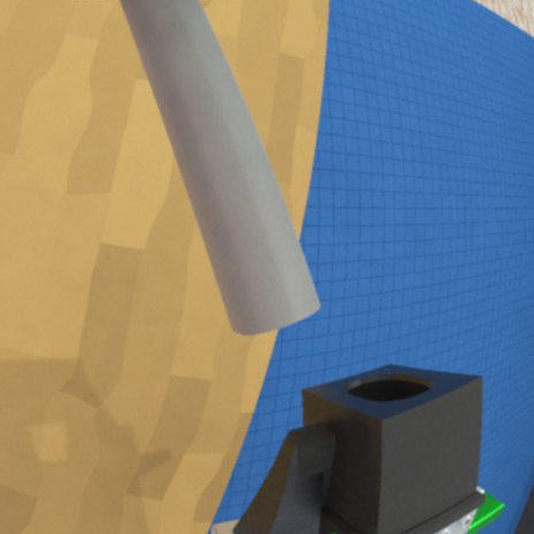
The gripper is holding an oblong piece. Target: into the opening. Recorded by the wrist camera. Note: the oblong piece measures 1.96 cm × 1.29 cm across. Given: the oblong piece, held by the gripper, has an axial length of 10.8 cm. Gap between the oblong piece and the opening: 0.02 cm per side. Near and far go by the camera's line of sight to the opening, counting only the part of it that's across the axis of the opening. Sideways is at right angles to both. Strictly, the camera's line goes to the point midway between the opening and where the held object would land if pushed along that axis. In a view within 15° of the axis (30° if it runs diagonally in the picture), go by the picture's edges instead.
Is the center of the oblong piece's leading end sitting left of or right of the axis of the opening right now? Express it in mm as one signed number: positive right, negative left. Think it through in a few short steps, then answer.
Tip at [274, 319], opening at [387, 386]
Gap along the axis ≈ 19.8 mm
Pushed straight in, it lands at [281, 432]
Its miss has a component of 106.3 px left
Scale that way ≈ 5.4 px/mm
Offset = 106.3 / 5.4 = 19.7 mm
Final answer: -19.7
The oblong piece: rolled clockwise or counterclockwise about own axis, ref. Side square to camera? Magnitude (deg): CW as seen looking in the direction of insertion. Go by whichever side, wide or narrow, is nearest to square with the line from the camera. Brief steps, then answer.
Across its tip, its midline runs from [237, 333] to [308, 304]
Square to the camera, that would run from [236, 331] to [311, 305]
So it's rolled about 16° counterclockwise
Final answer: Counterclockwise, 16 deg
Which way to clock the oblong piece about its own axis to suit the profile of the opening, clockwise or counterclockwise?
Counterclockwise
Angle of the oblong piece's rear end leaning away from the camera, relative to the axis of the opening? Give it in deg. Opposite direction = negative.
-6
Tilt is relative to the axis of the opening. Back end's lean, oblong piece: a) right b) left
b
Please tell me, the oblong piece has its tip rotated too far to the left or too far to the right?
Too far to the right.
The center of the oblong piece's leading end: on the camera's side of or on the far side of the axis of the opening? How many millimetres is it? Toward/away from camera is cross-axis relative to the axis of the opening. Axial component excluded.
Camera's side, 20.2 mm
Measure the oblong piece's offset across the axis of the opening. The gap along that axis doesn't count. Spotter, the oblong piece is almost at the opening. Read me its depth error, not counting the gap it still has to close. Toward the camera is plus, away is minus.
+20.2 mm
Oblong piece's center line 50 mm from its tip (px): [178, 52]
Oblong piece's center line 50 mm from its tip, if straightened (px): [232, 46]
